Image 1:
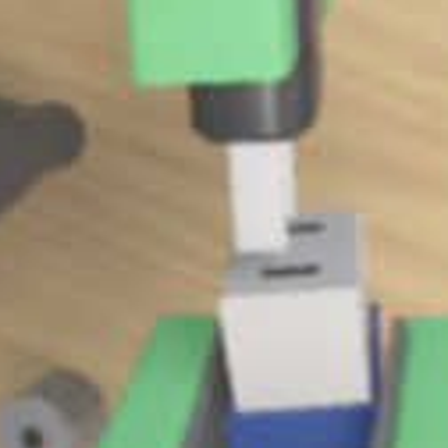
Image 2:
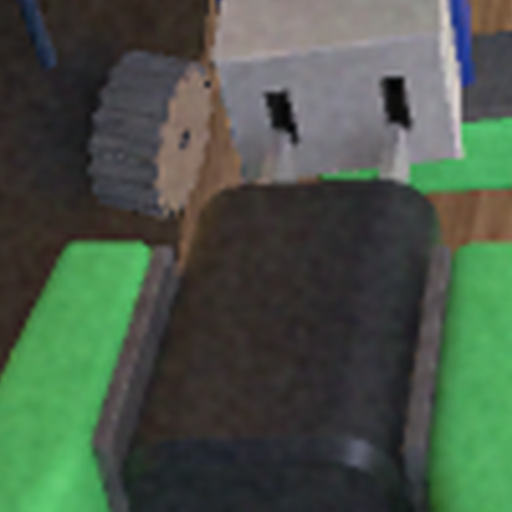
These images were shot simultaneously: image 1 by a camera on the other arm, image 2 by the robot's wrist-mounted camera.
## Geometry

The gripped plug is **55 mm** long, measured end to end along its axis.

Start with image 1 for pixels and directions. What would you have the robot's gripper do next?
Swing the gripped plug's back end 3° left and 5° towards the camera, pivoting on its tip. Shift the gripped plug 3.1 mm right. Then slide it straight in.

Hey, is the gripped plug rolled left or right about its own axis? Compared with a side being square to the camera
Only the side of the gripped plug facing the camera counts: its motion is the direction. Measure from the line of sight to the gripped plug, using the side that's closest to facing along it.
left

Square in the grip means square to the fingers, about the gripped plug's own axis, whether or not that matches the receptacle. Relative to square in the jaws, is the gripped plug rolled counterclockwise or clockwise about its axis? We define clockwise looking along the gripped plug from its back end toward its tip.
counterclockwise
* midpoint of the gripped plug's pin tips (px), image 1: (267, 234)
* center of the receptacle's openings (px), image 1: (293, 249)
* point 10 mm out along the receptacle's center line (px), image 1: (285, 179)
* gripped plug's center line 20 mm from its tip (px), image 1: (258, 84)
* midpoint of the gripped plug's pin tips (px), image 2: (342, 148)
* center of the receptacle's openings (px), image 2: (339, 111)
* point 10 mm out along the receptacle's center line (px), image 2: (336, 167)
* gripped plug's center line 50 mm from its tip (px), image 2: (270, 475)
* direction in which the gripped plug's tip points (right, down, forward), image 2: [0.02, -0.61, 0.80]
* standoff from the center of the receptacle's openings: 2.4 mm
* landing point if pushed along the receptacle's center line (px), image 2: (343, 134)
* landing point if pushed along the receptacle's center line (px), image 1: (269, 251)

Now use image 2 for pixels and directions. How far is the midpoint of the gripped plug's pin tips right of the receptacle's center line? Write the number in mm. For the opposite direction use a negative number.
0.6

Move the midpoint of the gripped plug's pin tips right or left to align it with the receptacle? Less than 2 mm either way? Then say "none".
none
